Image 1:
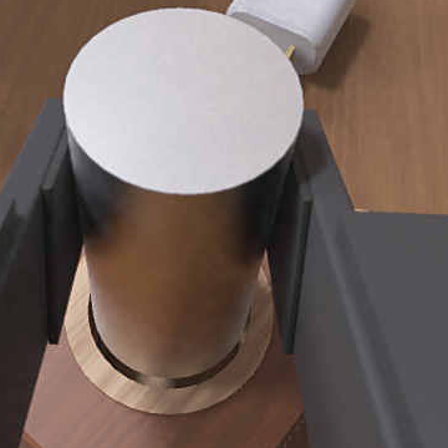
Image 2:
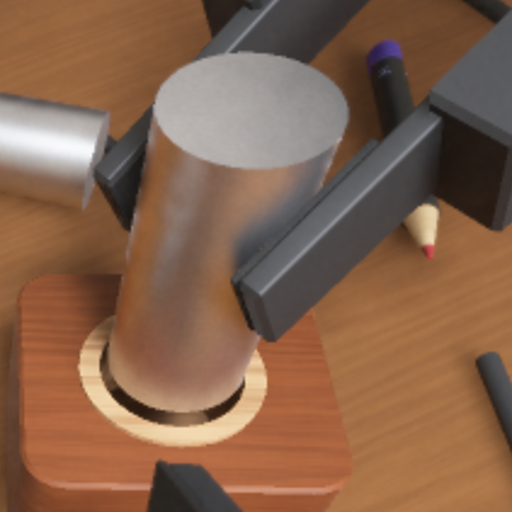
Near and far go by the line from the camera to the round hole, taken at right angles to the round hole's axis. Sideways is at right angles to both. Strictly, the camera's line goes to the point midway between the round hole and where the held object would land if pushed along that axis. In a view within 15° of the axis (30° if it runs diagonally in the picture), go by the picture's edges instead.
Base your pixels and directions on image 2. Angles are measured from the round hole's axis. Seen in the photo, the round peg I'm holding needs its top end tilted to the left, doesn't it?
No

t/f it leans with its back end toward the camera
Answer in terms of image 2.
true

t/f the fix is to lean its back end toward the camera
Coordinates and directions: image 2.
false
